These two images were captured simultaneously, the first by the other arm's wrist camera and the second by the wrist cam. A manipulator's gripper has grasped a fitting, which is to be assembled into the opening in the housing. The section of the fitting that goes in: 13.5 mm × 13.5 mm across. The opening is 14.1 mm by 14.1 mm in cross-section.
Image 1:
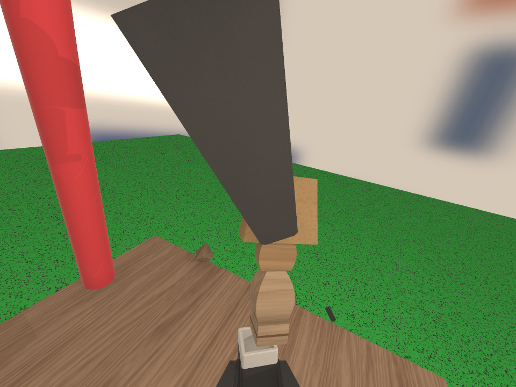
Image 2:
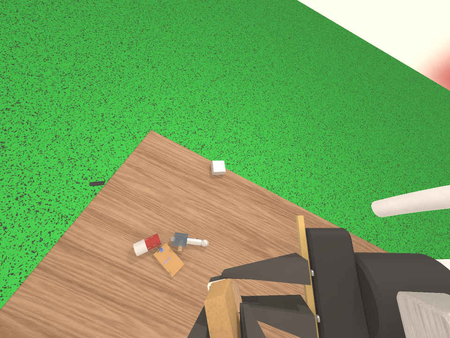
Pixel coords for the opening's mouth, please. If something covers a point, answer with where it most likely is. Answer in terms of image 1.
(256, 337)
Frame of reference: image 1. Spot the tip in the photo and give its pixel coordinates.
(267, 334)
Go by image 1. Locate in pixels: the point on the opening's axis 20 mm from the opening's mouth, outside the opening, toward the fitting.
(257, 300)
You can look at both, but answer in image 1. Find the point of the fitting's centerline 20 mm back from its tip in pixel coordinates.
(271, 289)
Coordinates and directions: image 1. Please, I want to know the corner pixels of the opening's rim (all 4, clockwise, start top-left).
(241, 329), (267, 326), (274, 347), (245, 352)
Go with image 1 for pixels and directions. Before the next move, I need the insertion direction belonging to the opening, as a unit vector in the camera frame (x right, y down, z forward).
[-0.02, 1.00, 0.10]
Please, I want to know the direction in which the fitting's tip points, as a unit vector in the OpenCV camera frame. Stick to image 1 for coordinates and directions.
[-0.10, 0.99, 0.03]
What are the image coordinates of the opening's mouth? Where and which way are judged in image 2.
(218, 293)
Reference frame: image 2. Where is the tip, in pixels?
(232, 293)
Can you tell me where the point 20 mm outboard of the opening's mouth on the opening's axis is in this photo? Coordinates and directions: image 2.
(216, 302)
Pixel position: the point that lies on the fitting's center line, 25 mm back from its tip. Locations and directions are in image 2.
(229, 302)
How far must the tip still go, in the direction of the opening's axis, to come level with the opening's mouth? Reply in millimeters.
12.7 mm
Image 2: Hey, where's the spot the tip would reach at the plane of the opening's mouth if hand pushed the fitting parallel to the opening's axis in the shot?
(232, 288)
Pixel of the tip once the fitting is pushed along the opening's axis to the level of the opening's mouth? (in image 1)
(266, 360)
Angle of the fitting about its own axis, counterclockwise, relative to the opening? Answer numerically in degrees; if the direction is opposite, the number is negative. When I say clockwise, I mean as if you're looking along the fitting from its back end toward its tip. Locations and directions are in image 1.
3
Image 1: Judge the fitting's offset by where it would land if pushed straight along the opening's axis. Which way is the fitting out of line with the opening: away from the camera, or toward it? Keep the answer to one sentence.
It is out of line toward the camera.
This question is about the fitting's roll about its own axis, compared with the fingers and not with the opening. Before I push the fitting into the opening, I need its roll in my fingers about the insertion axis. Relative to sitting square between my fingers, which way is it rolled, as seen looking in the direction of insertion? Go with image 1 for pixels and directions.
Counterclockwise
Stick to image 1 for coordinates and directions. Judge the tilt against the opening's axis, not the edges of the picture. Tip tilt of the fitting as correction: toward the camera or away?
As correction, the tip should be tilted 4° away from the camera.
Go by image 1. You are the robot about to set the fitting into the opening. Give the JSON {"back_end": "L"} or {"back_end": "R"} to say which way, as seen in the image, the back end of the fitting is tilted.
{"back_end": "R"}
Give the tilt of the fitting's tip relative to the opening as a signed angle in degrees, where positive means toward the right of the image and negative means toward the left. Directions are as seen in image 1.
-5°
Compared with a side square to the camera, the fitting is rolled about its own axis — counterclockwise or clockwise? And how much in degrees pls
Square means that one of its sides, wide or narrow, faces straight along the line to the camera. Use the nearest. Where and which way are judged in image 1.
22° counterclockwise
